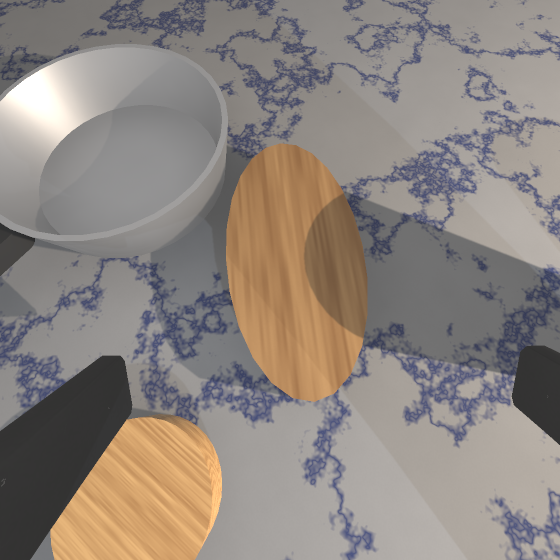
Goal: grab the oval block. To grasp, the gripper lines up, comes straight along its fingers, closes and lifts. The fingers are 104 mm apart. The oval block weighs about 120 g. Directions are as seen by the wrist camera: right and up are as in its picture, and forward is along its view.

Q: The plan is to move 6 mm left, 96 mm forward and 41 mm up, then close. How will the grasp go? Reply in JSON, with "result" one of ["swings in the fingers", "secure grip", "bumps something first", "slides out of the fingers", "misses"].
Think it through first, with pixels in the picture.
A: Open fingertips: (200, 258) and (377, 254)
Their height above the table: 10 mm
Way in: clear.
The fingers overlap it by 21 mm from their tips.
Width at the pads: 74 mm
Once gripped, the pads press on it head-on.
Weight: about 120 g
Center of mass: (293, 259)
The pads can hold that.
Answer: {"result": "secure grip"}
